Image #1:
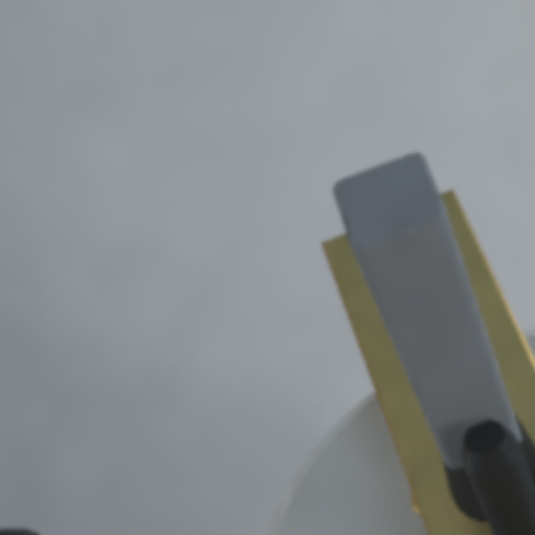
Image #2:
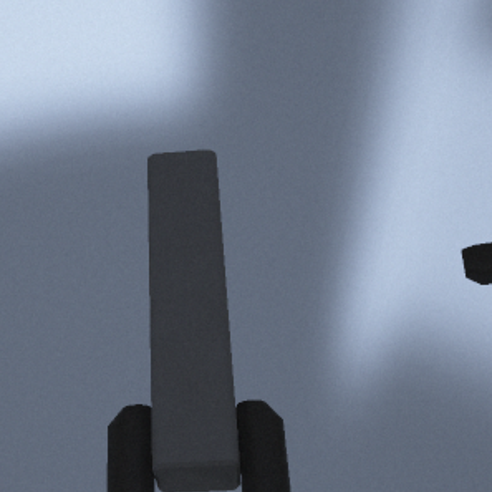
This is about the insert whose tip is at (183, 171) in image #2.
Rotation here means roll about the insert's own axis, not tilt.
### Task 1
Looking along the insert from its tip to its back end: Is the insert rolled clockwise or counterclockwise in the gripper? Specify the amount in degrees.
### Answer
2 degrees clockwise
